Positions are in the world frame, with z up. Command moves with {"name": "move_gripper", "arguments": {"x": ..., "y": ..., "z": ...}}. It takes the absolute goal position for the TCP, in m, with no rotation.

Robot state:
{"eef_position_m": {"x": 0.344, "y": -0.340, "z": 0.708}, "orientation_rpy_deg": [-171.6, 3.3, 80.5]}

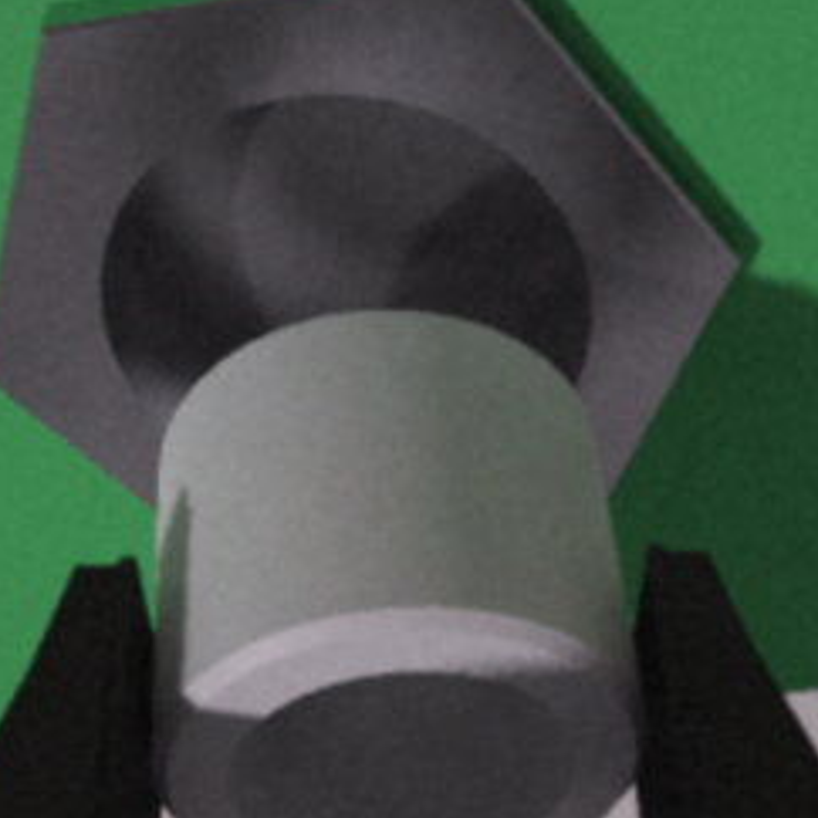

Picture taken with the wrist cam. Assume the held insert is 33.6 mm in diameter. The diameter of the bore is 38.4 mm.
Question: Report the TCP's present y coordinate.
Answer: -0.340 m

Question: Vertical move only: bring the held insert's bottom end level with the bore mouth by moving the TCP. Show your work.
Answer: Now at {"x": 0.344, "y": -0.340, "z": 0.708}
Move by {"x": 0.000, "y": 0.000, "z": -0.010}
x: 0.344 + 0.000 = 0.344
y: -0.340 + 0.000 = -0.340
z: 0.708 - 0.010 = 0.698
So: {"name": "move_gripper", "arguments": {"x": 0.344, "y": -0.340, "z": 0.698}}

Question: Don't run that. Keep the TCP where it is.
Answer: {"name": "move_gripper", "arguments": {"x": 0.344, "y": -0.340, "z": 0.708}}
